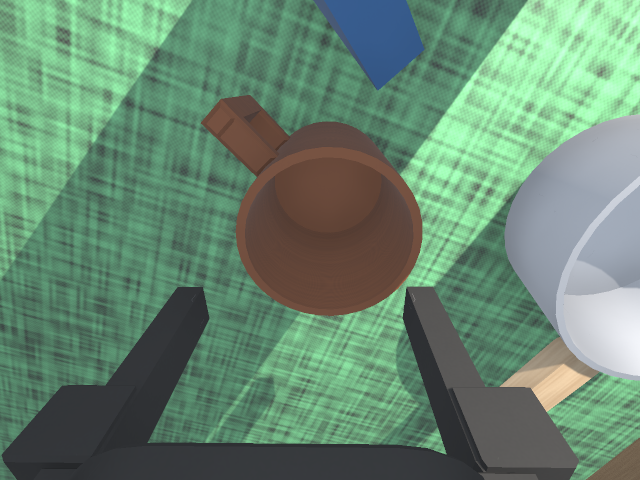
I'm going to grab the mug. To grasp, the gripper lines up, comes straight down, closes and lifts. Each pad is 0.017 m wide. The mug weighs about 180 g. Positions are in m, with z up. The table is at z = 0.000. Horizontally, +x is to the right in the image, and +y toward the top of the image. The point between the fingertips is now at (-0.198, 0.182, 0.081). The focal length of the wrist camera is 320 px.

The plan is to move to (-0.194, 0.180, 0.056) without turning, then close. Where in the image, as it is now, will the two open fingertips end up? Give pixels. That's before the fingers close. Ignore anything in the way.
(233, 273) and (400, 273)

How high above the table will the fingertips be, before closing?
0.056 m

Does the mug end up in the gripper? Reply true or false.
false

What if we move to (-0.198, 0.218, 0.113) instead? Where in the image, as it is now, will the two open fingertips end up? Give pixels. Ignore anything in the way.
(152, 267) and (442, 266)

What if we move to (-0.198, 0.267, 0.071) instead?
(178, 82) and (426, 78)

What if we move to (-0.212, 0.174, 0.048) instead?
(205, 275) and (362, 274)
